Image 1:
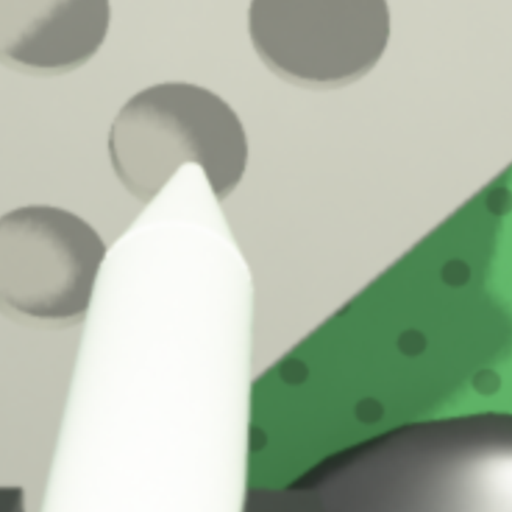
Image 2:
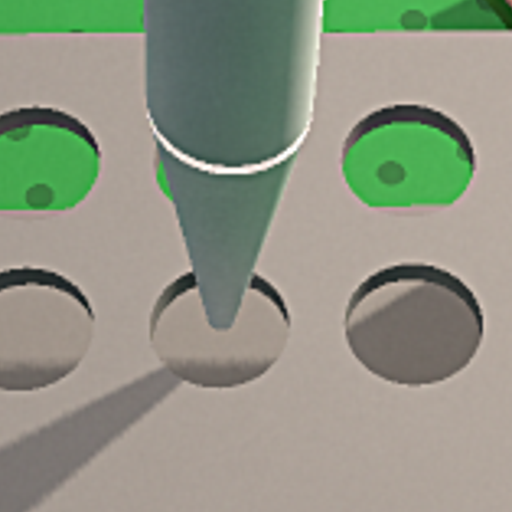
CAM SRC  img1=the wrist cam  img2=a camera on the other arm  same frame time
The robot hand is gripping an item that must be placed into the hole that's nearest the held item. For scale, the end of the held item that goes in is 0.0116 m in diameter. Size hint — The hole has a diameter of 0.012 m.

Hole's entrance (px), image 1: [178, 148]
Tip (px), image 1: [190, 176]
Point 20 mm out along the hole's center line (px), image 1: [153, 235]
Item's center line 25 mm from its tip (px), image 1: [177, 275]
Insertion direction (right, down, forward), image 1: [0.00, -0.41, 0.91]
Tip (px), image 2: [221, 318]
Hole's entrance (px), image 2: [219, 326]
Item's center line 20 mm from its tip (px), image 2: [226, 183]
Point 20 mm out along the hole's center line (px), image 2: [203, 197]
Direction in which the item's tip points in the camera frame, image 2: [-0.12, 0.42, 0.90]
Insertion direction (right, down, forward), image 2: [-0.04, 0.41, 0.91]
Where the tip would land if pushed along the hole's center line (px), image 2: [224, 343]
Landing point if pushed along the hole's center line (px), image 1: [195, 159]

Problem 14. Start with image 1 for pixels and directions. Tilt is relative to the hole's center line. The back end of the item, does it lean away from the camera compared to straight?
No

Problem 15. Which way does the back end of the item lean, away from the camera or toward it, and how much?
Toward the camera, 4 degrees.

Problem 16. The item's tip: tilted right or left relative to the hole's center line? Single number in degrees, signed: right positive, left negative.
-2

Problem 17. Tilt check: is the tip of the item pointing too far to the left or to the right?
left

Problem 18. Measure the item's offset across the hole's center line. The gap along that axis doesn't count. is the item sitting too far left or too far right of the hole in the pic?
too far right

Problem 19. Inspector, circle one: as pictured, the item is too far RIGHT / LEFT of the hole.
Right

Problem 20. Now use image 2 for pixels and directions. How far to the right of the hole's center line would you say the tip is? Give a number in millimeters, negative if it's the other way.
0

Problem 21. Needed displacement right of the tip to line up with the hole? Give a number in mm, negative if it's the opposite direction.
0

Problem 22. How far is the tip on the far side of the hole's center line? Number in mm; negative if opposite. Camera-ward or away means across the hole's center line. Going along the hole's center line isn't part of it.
-2

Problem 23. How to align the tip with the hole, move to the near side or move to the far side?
Far side
